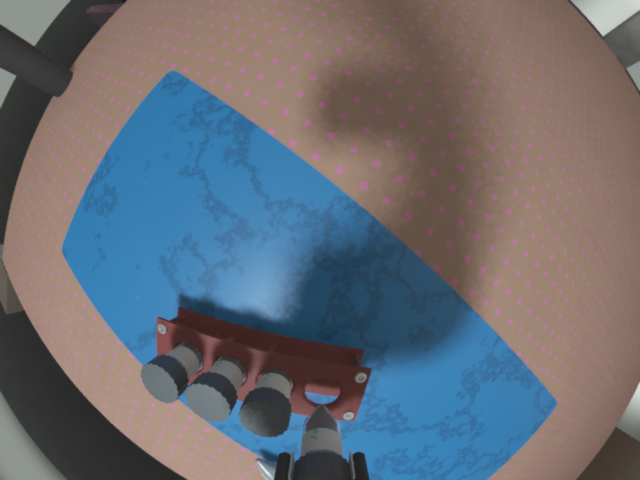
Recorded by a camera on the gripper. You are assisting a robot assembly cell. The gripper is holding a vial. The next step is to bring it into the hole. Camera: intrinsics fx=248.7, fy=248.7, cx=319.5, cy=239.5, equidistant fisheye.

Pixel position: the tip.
[321, 407]
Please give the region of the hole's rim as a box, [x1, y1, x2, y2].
[304, 378, 340, 406]
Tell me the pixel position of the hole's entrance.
[322, 393]
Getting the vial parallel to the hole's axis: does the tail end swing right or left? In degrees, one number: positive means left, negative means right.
0
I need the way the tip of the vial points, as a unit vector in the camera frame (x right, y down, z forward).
[0.00, 0.00, 1.00]
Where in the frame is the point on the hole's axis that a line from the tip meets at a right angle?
[322, 394]
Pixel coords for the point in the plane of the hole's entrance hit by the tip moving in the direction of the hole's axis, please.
[321, 405]
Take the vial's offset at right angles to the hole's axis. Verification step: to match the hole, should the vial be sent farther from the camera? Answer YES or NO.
NO
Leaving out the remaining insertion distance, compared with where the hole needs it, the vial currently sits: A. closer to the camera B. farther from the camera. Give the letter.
B
